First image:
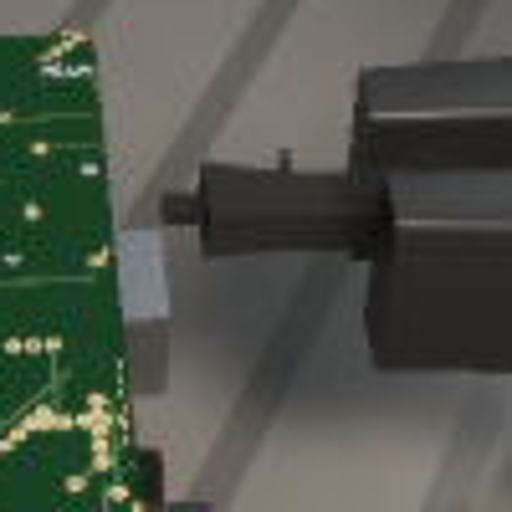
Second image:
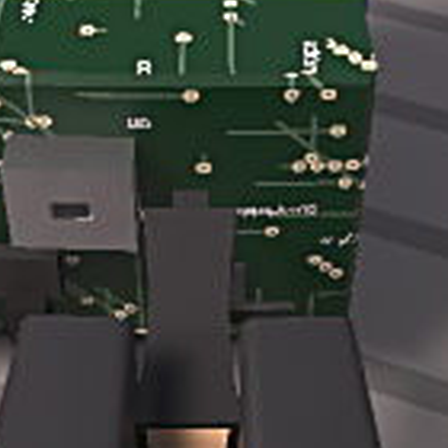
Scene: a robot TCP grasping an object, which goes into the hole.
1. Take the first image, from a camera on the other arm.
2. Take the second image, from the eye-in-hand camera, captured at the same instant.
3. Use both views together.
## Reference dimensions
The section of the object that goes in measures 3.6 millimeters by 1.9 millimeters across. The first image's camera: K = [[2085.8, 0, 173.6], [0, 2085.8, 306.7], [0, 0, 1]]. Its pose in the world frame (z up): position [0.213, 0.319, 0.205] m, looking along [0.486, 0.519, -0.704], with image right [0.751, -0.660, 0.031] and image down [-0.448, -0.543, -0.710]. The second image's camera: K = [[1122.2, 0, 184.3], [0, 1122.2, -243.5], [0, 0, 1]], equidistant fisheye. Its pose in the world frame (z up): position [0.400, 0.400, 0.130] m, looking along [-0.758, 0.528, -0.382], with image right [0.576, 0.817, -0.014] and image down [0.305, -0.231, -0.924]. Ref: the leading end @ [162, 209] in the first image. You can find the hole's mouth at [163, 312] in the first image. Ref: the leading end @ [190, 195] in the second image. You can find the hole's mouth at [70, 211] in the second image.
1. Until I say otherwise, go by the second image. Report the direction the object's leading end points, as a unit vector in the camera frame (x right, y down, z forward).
[0.01, -0.45, 0.90]
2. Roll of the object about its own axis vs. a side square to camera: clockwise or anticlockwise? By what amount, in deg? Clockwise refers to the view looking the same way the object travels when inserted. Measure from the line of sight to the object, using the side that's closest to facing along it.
Can't tell exactly from this view: somewhere between 15° clockwise and 17° anticlockwise. I'd look again from closer, or from another side.
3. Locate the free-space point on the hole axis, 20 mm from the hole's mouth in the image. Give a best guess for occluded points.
[49, 359]
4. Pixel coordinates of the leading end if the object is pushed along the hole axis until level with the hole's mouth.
[190, 189]
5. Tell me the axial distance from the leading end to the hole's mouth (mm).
0.9 mm
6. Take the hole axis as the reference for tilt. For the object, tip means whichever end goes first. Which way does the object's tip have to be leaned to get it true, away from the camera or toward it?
Away
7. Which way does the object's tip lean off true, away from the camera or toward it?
Toward
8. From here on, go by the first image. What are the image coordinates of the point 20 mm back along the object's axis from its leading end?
[336, 211]
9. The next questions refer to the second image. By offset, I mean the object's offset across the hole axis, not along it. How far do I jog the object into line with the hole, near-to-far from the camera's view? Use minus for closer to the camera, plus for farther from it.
+5.0 mm
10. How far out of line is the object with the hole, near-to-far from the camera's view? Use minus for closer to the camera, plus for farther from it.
-5.0 mm
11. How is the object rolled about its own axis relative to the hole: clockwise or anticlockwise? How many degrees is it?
Hard to tell from this view: probably between 8° clockwise and 25° anticlockwise. I'd look again from closer, or from another side.
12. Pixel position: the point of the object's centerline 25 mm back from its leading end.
[188, 401]
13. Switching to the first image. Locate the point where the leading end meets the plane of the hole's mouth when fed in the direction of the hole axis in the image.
[154, 209]
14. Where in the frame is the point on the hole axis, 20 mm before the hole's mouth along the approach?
[343, 305]
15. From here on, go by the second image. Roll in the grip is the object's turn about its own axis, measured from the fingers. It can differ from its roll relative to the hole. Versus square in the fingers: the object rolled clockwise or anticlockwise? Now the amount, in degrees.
Can't tell exactly from this view: somewhere between 19° clockwise and 13° anticlockwise. A closer look or another angle would help.
